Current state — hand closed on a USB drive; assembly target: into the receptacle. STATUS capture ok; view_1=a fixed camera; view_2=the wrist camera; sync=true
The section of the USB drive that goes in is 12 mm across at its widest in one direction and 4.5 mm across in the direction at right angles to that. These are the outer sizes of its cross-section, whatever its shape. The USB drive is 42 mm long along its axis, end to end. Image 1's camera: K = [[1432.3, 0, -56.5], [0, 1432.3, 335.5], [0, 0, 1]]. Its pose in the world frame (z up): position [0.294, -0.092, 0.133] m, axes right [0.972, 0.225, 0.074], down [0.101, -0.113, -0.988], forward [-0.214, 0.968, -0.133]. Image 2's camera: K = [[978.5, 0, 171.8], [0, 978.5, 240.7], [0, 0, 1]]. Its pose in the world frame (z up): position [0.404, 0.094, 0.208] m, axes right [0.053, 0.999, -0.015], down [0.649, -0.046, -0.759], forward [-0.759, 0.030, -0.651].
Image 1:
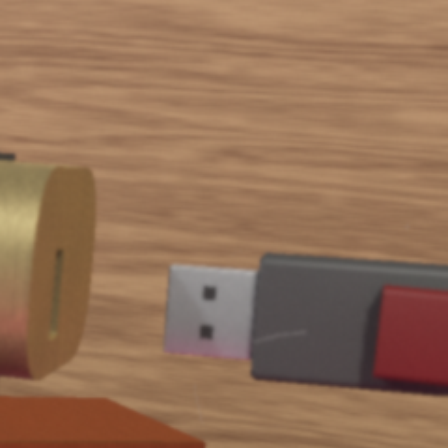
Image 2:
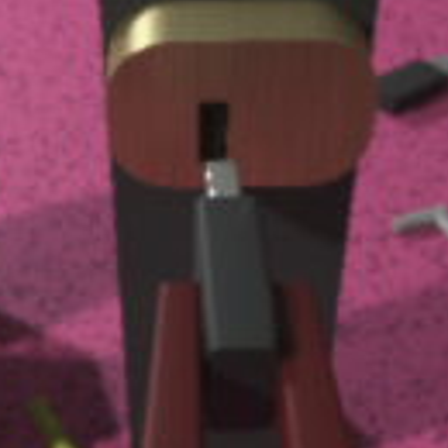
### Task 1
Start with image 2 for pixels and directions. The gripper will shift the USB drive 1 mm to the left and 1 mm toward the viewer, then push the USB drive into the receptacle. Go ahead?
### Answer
Yes. It's already straight, so go ahead.
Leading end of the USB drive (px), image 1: [167, 308]
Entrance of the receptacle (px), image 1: [56, 293]
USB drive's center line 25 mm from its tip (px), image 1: [355, 322]
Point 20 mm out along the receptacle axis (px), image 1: [200, 308]
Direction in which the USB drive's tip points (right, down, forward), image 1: [-0.97, -0.08, 0.24]
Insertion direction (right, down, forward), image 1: [-0.96, -0.11, 0.26]
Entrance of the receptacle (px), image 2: [213, 133]
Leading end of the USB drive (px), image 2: [219, 191]
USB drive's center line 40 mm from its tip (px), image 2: [240, 378]
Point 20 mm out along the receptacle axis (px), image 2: [217, 206]
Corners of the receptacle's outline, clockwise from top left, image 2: [198, 101], [229, 101], [227, 163], [198, 163]
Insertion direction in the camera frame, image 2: [0.00, -0.65, 0.76]
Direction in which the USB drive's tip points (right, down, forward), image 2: [-0.03, -0.63, 0.77]
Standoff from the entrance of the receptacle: 16 mm
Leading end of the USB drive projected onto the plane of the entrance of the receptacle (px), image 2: [216, 135]
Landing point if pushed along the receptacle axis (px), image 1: [57, 296]
